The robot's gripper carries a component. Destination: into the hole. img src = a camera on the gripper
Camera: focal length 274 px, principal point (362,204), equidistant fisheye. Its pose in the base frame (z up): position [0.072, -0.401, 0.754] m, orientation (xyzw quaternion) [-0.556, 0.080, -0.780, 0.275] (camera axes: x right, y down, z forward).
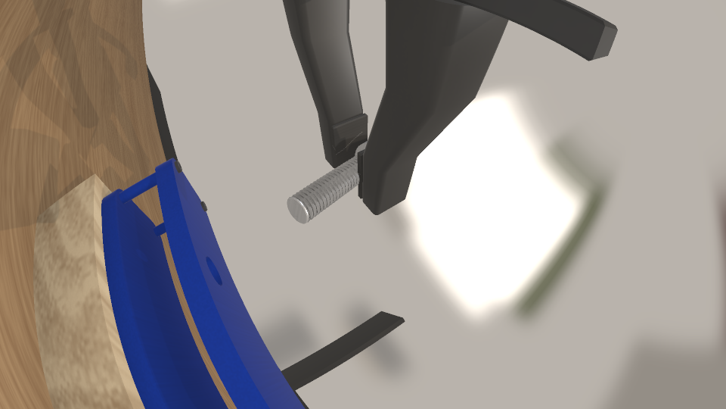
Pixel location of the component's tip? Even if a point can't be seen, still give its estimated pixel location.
(296,211)
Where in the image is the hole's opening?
(214,271)
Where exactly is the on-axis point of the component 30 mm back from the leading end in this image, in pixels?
(354,171)
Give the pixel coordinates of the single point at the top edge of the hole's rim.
(206,256)
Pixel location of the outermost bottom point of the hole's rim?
(222,285)
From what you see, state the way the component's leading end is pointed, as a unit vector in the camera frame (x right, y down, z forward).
[-0.59, 0.49, -0.65]
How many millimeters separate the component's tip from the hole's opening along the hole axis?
34 mm
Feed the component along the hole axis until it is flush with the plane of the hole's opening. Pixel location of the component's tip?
(200,260)
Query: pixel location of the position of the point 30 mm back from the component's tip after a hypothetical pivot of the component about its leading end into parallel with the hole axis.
(373,173)
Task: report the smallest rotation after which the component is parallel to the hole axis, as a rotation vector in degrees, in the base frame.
[13, -17, 0]
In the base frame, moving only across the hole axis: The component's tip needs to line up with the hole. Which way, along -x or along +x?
+x
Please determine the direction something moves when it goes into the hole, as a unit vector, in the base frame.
[0.00, 0.00, -1.00]
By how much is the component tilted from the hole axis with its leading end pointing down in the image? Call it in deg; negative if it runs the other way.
8
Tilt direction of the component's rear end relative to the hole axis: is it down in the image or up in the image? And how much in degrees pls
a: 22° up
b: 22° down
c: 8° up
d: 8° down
c
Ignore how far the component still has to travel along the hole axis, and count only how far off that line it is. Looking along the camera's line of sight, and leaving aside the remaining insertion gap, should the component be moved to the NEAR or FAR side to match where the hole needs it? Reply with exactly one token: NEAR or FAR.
FAR
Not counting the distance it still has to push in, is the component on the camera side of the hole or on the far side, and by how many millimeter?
On the camera side, 11 mm.
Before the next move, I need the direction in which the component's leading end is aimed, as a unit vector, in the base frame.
[-0.29, -0.22, -0.93]
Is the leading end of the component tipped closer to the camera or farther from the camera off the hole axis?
closer
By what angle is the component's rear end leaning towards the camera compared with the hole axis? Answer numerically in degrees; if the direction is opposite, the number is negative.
-20
